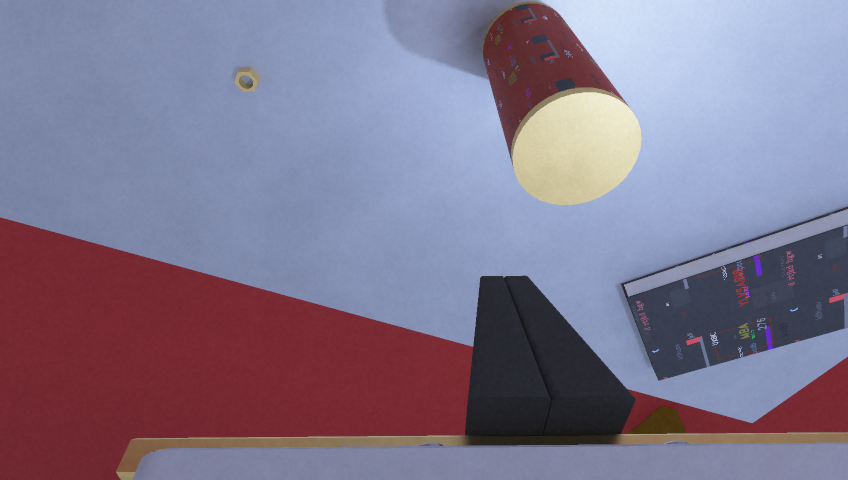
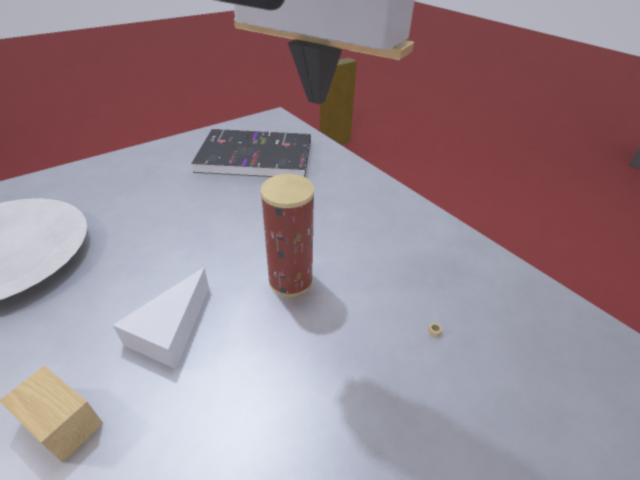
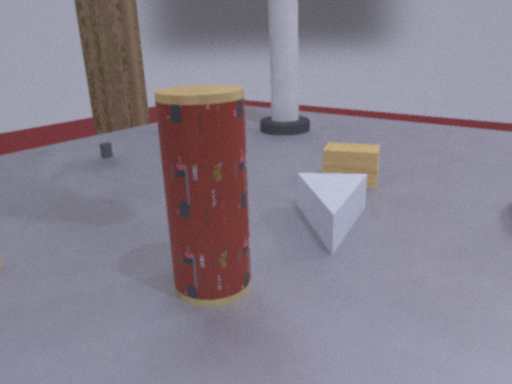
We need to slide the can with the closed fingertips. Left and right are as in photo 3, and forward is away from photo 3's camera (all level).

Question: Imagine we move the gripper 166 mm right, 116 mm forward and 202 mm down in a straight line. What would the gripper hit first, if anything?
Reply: Nothing
